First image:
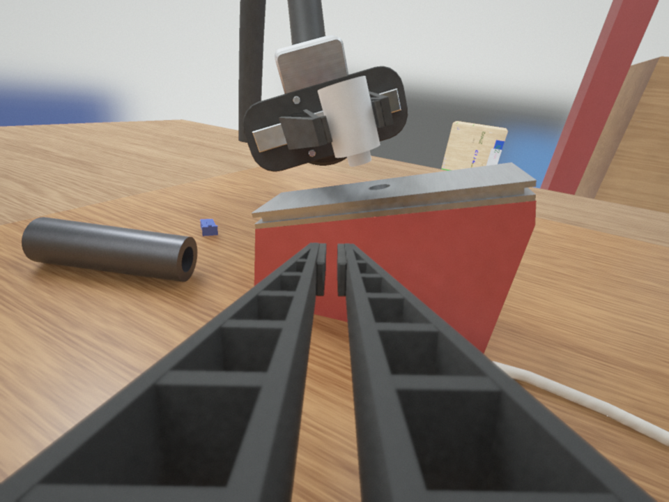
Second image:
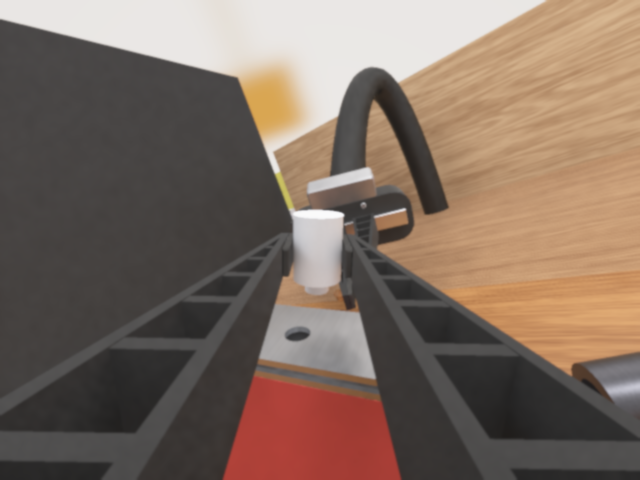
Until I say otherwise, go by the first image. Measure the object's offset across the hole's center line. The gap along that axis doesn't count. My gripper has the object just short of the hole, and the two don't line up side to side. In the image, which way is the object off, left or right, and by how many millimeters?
Left, 6.9 mm
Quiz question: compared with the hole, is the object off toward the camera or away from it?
Toward it
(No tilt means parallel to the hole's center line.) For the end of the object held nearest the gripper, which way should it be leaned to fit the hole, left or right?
right
